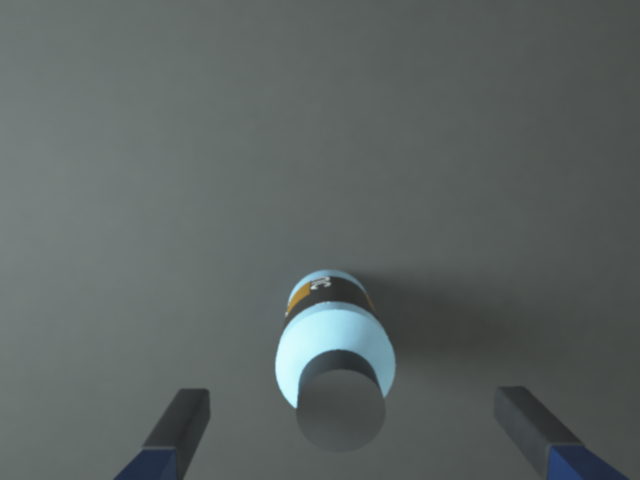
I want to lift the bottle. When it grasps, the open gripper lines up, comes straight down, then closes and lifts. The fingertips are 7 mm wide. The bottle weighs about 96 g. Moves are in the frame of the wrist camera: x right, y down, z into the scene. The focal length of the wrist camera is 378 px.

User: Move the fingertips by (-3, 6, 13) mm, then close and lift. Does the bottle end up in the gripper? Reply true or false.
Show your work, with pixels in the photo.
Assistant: Open fingertips: (212, 405) and (464, 403)
Their height above the table: 93 mm
Way in: clear.
The fingers overlap it by 4 mm from their tips.
Width at the pads: 27 mm
Once gripped, the pads press on it head-on.
Weight: about 96 g
Center of mass: (332, 340), 1 mm horizontally from the middle of where it's gripped
The pads can hold that.
Answer: true

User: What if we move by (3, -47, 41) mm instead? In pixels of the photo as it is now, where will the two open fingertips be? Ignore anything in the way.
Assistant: (249, 238) and (454, 237)

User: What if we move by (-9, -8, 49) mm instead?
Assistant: (223, 332) and (418, 331)
